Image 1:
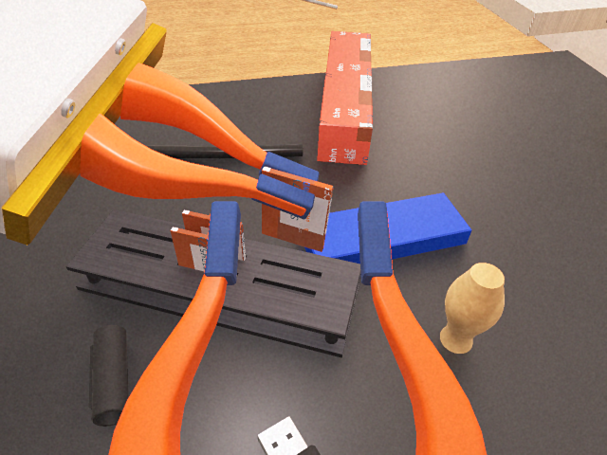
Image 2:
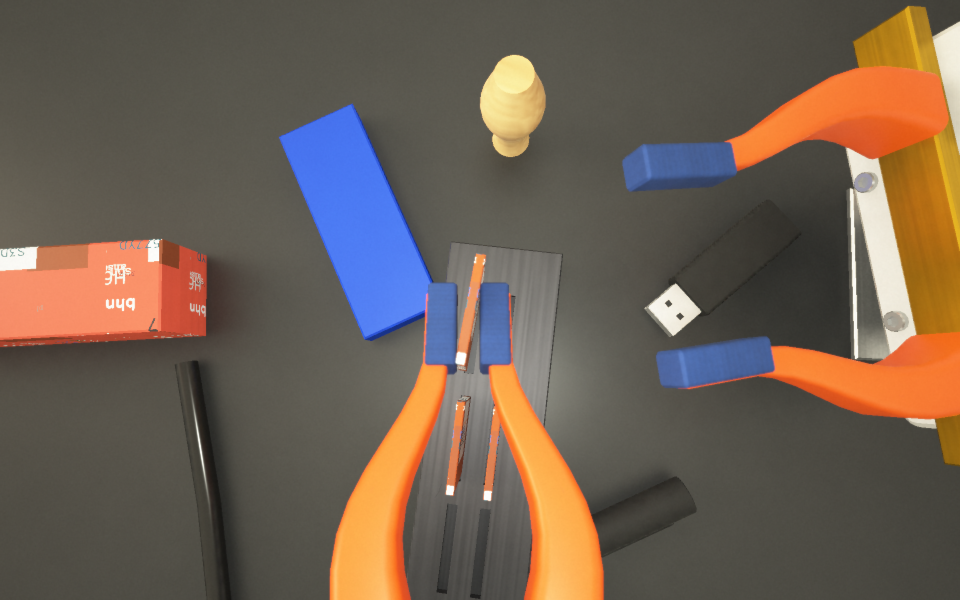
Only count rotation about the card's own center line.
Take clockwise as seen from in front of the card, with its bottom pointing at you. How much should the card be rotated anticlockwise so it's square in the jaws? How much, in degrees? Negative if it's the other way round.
-11
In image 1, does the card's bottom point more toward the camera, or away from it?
Away
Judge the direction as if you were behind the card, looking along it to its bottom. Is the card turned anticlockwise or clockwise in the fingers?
Clockwise
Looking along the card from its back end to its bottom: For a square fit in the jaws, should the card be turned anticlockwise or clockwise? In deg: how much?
11° anticlockwise
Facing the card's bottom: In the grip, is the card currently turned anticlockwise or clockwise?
Anticlockwise
